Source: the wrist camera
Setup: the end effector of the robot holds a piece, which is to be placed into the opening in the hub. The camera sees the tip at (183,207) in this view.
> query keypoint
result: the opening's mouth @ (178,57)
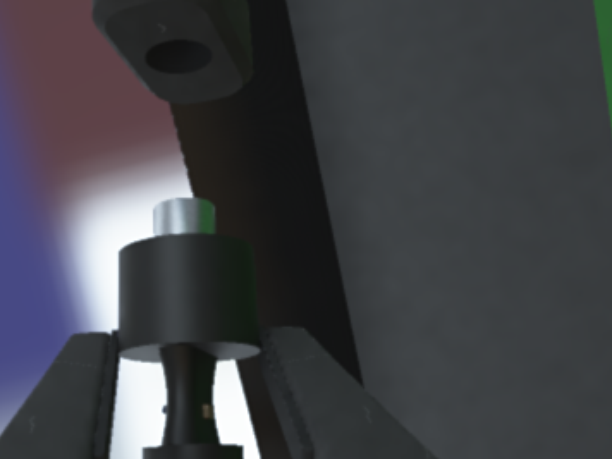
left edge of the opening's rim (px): (144,59)
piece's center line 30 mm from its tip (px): (190,384)
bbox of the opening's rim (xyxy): [144, 39, 212, 74]
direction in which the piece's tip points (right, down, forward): [-0.02, -0.95, 0.32]
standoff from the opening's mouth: 0.0274 m
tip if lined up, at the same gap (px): (184,201)
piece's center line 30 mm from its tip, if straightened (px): (190,384)
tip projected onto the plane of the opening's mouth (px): (178,66)
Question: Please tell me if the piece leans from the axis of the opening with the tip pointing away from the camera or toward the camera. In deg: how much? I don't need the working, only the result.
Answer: 0 deg
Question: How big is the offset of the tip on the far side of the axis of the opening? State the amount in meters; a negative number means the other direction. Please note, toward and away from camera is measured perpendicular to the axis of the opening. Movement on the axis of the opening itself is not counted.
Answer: 0.0031
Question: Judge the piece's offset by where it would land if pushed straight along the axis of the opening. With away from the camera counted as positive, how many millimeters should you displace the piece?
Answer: -3.1 mm
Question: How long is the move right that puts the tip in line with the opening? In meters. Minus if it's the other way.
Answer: 0.0001
